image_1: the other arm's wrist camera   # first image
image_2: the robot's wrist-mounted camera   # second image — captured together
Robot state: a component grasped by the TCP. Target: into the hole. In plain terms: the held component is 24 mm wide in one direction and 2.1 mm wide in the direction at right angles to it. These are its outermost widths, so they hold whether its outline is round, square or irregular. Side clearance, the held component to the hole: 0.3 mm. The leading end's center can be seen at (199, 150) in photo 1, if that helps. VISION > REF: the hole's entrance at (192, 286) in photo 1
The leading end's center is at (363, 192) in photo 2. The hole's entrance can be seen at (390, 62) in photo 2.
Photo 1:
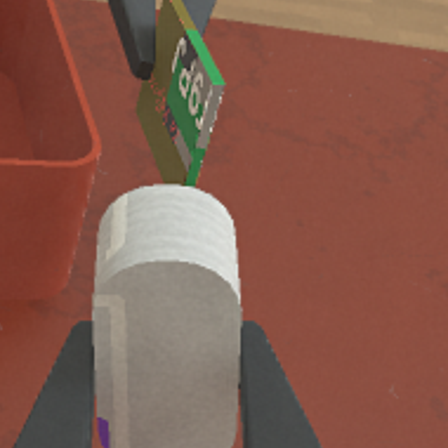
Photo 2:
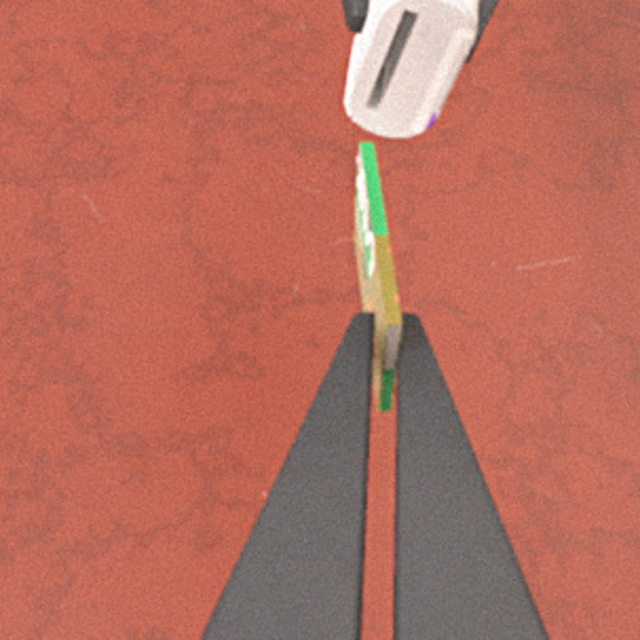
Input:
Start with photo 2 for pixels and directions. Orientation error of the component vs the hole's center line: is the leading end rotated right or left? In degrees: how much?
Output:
Left, 13°
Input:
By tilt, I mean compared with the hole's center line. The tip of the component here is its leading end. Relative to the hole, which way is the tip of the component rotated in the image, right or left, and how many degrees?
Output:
Left, 13 degrees
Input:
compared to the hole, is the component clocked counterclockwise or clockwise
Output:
counterclockwise
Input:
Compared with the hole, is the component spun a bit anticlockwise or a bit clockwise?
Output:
anticlockwise
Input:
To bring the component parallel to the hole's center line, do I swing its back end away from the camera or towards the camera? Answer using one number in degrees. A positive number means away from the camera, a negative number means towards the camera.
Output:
-2
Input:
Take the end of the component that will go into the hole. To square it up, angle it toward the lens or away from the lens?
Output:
Away from the lens
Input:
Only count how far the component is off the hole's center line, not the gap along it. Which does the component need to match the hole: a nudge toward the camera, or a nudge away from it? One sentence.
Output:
It needs a nudge away from the camera.
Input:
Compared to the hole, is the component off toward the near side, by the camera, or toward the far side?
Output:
Toward the near side, 1 mm.
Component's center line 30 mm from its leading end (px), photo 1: (157, 57)
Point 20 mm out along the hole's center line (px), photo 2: (380, 142)
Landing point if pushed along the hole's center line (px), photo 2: (381, 57)
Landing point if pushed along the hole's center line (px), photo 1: (205, 283)
